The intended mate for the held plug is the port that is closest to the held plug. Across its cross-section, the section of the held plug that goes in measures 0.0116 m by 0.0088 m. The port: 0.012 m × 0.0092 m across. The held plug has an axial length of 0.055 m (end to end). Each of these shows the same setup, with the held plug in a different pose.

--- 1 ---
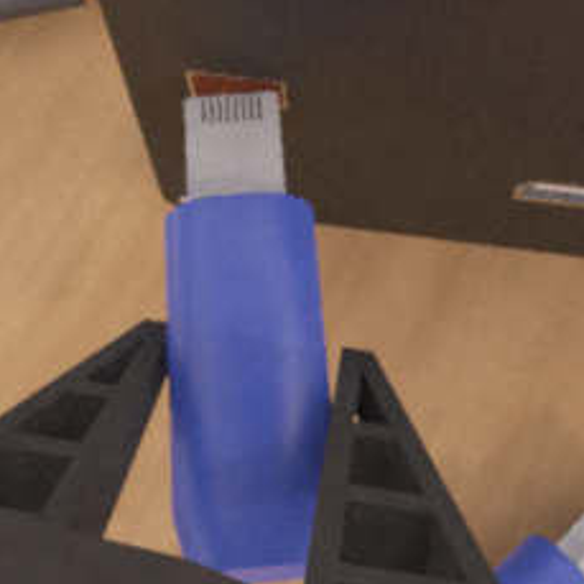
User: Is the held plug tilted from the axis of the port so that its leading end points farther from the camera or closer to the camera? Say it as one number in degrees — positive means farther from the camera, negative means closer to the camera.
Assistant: 2.3

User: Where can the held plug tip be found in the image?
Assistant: (232,105)

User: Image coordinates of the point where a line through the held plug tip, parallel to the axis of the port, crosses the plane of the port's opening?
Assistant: (236,84)

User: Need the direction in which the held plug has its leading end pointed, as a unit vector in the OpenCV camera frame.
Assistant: [-0.08, -0.84, 0.54]

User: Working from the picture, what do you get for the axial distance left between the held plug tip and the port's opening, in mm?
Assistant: 3.1

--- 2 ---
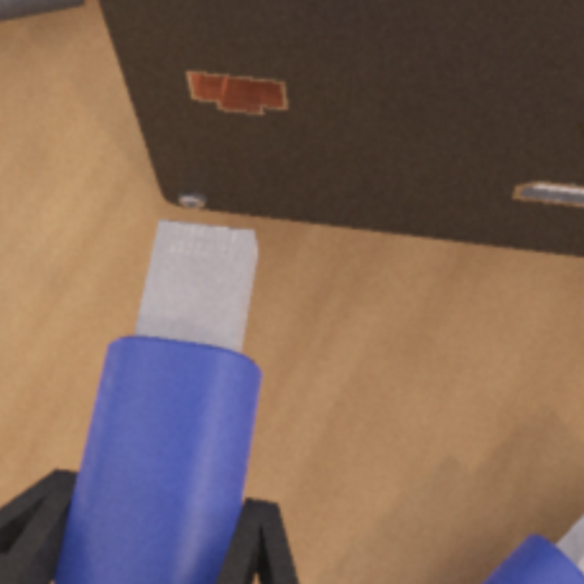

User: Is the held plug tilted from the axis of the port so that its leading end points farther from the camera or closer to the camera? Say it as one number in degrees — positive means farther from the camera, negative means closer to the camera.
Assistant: 0.0

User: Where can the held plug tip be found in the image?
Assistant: (209,234)

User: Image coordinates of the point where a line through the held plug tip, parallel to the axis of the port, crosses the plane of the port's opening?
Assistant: (237,90)

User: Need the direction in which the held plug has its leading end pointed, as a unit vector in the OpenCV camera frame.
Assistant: [0.15, -0.83, 0.53]

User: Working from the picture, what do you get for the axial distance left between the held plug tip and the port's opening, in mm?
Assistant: 20.0

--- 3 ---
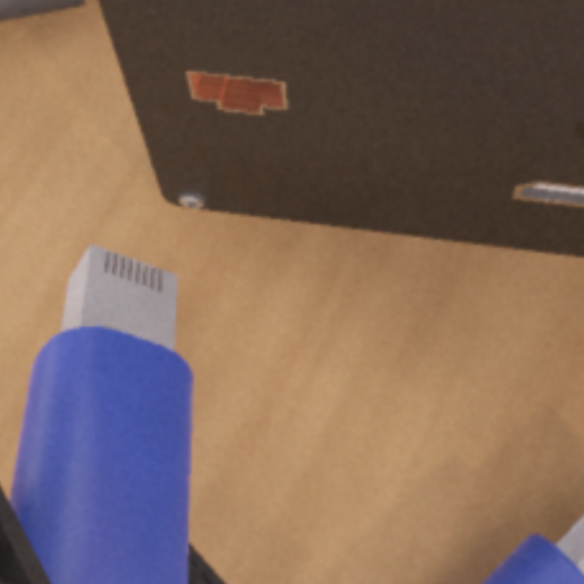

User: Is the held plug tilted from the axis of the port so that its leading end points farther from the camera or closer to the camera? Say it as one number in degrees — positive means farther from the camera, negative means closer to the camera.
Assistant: 27.0

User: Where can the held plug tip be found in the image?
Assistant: (123,275)

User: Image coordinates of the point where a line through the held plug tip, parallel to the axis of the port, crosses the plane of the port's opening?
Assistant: (164,95)

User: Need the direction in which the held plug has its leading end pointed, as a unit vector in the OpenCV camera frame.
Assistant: [-0.04, -0.53, 0.85]

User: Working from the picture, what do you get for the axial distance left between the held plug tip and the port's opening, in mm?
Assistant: 25.2

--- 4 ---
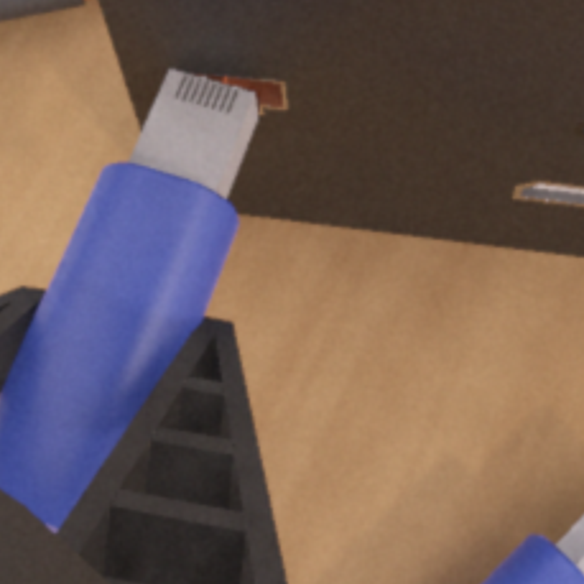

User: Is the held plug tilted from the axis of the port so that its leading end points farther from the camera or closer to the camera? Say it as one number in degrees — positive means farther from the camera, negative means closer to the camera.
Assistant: -1.4

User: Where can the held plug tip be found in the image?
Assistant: (215,91)

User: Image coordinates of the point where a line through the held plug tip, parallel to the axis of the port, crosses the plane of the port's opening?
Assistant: (216,84)

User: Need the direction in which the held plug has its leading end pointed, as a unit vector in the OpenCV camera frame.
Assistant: [0.33, -0.80, 0.51]

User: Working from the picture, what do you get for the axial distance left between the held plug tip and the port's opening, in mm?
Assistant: 1.2

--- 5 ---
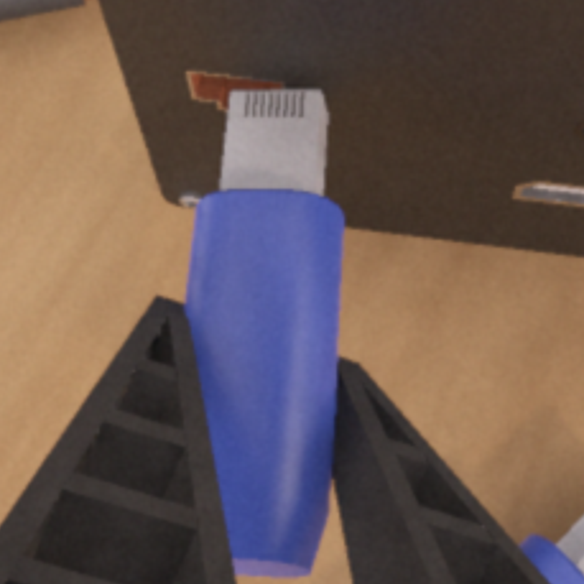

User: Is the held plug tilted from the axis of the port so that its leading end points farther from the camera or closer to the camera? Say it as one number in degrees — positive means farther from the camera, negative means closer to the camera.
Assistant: 1.0

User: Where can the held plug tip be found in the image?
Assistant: (279,101)

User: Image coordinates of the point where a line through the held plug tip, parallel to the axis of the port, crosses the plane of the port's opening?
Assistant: (281,92)

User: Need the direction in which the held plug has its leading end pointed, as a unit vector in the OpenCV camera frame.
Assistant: [0.07, -0.84, 0.54]

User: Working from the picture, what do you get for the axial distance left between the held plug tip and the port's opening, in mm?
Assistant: 1.3

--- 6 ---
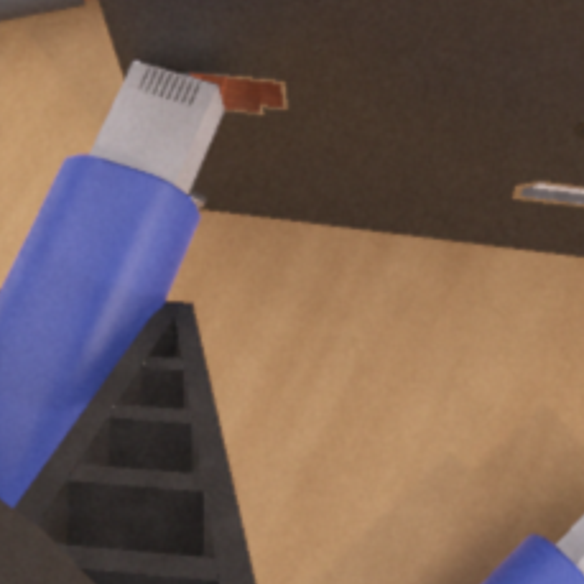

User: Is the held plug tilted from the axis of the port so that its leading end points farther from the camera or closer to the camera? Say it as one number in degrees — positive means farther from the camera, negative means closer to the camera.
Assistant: -2.7

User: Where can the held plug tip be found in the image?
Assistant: (180,84)

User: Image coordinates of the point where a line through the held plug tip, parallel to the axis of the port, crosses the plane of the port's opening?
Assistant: (181,75)

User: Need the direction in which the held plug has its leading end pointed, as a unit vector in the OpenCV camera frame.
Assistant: [0.34, -0.80, 0.49]

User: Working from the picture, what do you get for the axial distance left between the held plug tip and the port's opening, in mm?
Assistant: 1.3

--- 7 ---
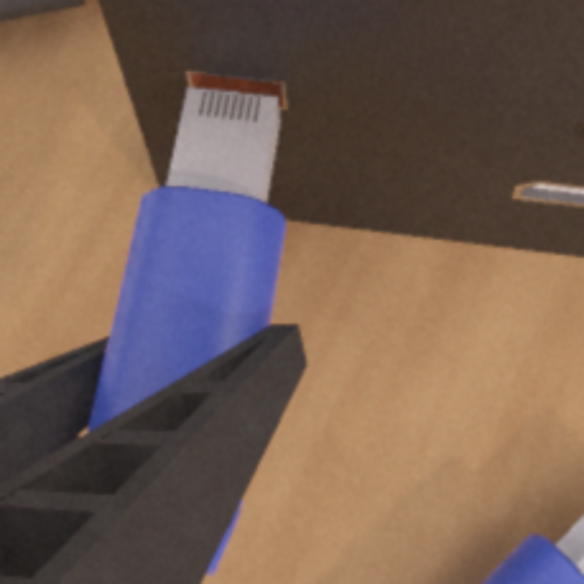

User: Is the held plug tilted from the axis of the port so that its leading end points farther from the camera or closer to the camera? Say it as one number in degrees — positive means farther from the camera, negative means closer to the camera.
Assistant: 0.1

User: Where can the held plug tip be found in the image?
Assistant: (235,103)

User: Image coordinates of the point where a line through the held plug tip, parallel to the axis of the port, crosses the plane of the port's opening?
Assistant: (237,90)

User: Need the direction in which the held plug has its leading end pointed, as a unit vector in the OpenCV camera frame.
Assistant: [0.15, -0.83, 0.53]

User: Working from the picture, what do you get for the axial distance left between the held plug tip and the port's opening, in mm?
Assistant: 1.8

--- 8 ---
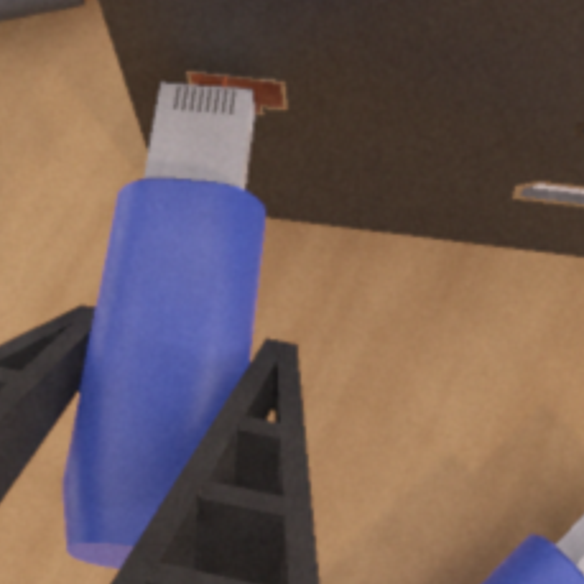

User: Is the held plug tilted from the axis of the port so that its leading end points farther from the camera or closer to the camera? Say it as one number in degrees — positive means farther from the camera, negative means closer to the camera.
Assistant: 4.8

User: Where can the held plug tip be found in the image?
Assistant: (208,98)

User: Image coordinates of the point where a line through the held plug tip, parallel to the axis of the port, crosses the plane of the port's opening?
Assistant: (212,80)

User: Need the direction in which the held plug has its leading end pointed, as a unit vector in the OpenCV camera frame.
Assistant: [0.09, -0.80, 0.60]

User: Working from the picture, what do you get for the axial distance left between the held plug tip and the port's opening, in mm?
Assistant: 2.8
